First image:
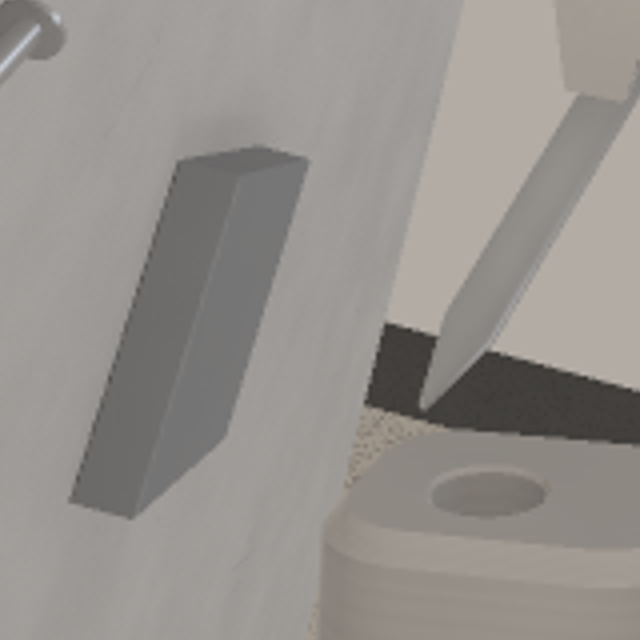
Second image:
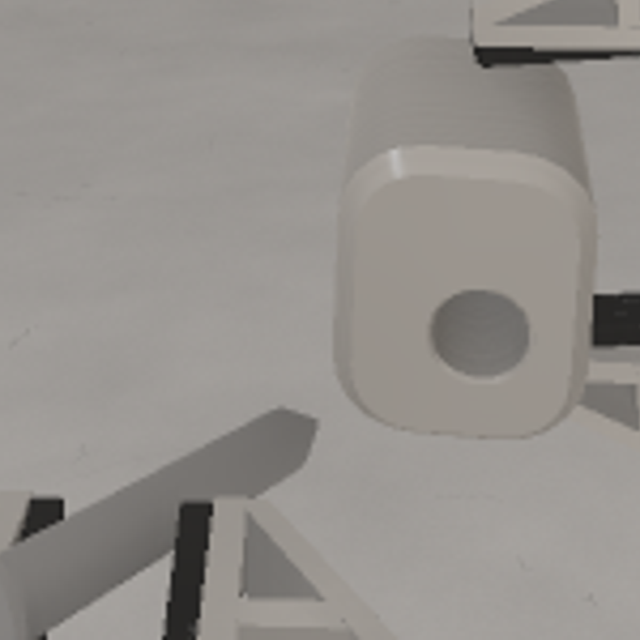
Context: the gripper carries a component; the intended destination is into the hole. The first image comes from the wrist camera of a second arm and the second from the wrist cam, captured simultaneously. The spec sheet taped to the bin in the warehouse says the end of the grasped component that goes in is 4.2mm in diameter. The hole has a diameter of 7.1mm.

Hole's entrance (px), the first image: [488, 490]
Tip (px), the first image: [421, 408]
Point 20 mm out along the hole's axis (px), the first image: [503, 168]
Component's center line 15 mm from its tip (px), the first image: [533, 221]
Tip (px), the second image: [314, 422]
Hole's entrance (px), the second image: [480, 337]
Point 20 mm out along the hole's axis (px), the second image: [489, 562]
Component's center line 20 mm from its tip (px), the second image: [199, 489]
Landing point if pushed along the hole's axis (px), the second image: [315, 419]
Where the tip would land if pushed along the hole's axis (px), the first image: [421, 412]
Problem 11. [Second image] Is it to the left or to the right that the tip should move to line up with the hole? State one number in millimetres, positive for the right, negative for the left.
11.8
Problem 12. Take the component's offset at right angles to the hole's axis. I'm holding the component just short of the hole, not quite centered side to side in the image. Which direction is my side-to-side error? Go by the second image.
Leftward.
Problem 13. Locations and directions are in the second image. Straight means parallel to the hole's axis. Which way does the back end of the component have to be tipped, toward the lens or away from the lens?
Away from the lens
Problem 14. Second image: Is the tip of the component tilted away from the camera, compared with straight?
Yes
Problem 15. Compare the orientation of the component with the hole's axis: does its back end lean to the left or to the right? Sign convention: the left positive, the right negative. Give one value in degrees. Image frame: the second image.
17
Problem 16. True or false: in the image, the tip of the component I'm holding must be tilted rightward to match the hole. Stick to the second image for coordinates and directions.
False
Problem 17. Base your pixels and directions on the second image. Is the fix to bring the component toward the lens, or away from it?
Toward the lens, 8.0 mm.
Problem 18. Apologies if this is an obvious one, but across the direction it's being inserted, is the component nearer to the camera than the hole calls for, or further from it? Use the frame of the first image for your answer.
further
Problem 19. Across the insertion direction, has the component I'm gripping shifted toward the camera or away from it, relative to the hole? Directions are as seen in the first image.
It has shifted away from the camera.
